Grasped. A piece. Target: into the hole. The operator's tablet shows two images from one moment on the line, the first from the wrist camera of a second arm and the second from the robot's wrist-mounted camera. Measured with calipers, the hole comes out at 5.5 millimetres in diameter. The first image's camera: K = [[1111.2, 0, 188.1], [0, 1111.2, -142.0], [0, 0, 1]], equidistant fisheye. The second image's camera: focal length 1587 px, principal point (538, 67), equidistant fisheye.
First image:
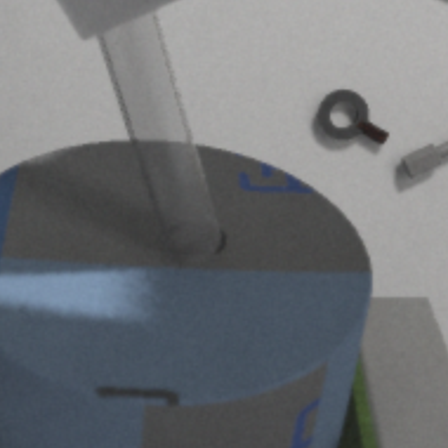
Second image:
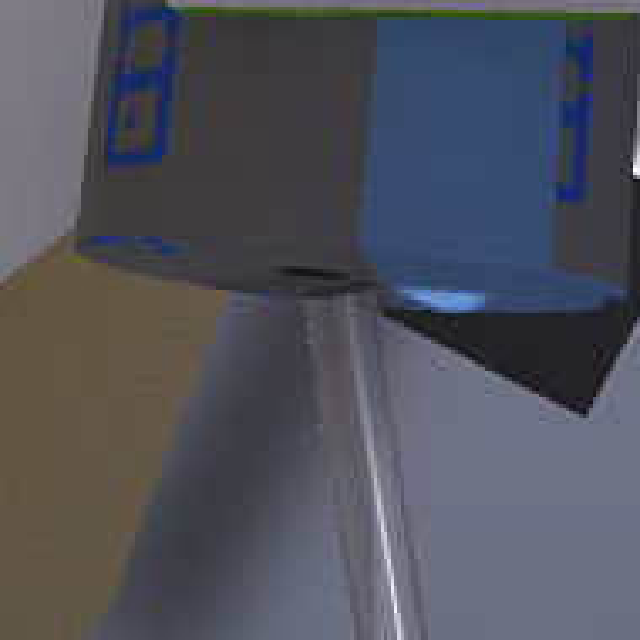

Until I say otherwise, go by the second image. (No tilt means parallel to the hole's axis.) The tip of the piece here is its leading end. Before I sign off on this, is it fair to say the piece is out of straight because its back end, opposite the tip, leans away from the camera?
Yes
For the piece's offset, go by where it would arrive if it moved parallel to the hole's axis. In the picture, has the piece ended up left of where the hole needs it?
No
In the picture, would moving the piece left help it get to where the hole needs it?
Yes
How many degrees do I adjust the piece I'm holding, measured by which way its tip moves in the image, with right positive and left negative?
13°
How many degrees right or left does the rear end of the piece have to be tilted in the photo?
13° left.
